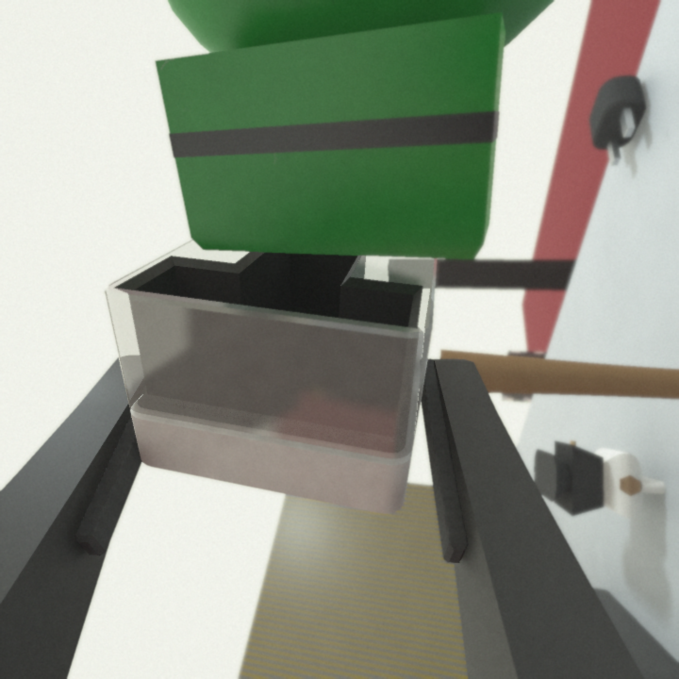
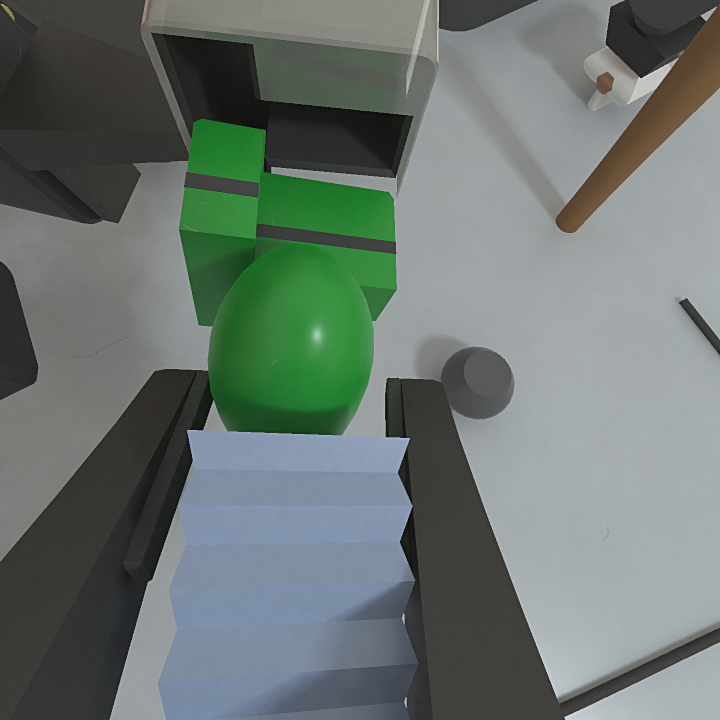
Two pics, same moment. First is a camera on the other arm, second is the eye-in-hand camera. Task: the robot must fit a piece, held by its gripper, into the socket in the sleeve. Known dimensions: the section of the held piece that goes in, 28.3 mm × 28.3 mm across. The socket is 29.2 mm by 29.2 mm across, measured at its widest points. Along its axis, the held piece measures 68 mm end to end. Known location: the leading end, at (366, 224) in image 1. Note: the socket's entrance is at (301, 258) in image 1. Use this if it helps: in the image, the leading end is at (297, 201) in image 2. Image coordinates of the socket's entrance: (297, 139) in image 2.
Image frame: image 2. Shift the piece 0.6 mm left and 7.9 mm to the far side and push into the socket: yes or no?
No. That move goes the wrong way. Swing the piece's back end 7° to the far side, pivoting on its leading end. Twist it 8° counterclockwise, as seen from its back end. Shift the piece 0.6 mm left and 7.9 mm to the near side. Then guide it straight in.
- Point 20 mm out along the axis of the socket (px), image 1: (302, 76)
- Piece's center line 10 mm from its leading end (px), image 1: (363, 131)
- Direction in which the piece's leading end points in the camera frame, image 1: [0.06, 0.90, 0.43]
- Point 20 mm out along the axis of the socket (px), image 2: (287, 269)
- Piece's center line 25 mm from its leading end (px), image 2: (289, 350)
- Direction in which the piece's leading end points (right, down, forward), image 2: [0.00, -0.95, 0.33]
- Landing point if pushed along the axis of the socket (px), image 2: (299, 172)
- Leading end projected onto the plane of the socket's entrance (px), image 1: (363, 265)
